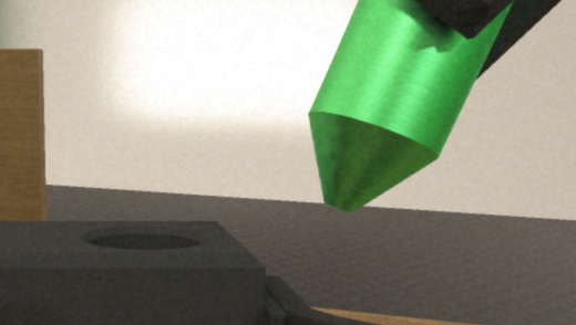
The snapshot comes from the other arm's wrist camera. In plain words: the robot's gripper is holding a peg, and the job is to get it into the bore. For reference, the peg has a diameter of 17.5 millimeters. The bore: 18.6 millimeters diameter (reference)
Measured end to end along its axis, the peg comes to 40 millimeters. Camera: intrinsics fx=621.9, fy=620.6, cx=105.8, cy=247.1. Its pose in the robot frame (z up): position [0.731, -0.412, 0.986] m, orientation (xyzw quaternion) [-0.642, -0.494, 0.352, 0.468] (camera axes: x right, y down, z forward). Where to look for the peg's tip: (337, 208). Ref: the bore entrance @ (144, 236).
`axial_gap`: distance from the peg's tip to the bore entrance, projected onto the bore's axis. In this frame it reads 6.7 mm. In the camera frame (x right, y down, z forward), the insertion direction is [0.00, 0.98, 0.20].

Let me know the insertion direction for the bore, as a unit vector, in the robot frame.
[0.12, -0.02, -0.99]
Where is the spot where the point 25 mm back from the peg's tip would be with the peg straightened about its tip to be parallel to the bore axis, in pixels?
(351, 15)
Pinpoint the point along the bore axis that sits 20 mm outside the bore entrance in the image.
(145, 110)
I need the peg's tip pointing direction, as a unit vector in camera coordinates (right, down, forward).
[-0.37, 0.92, 0.14]
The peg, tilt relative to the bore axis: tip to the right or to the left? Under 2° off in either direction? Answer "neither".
Left
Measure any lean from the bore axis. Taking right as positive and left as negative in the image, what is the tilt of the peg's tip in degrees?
-21°
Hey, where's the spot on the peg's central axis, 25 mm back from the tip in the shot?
(418, 31)
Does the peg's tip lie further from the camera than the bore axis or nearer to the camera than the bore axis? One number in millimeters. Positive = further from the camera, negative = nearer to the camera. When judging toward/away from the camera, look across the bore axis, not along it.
-9.2
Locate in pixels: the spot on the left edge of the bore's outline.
(88, 234)
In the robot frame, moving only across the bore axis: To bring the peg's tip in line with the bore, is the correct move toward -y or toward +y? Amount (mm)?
-y, 20.7 mm
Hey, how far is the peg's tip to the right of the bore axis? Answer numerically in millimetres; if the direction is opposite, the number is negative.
27.9
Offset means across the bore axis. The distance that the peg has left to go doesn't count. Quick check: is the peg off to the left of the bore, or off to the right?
It's off to the right.
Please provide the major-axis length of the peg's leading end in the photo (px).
29 px
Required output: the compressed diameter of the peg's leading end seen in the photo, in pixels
1 px
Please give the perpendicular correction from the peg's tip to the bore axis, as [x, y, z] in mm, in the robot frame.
[-20.7, -20.7, -2.0]
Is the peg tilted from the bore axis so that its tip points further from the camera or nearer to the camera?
Nearer
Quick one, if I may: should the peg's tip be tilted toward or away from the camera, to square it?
Away
